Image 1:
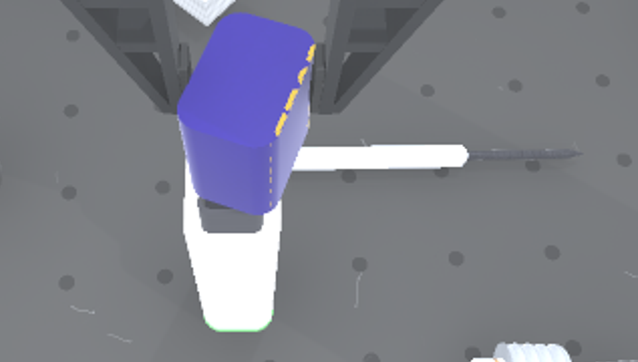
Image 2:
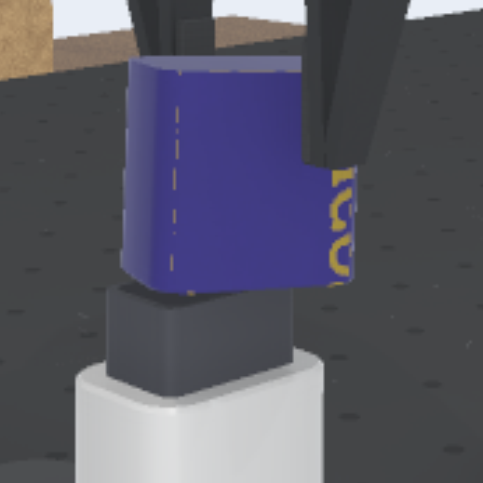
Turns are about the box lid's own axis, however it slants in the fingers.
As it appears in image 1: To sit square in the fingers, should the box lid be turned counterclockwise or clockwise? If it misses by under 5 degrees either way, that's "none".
counterclockwise
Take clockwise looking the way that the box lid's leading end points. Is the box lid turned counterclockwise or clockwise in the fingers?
clockwise
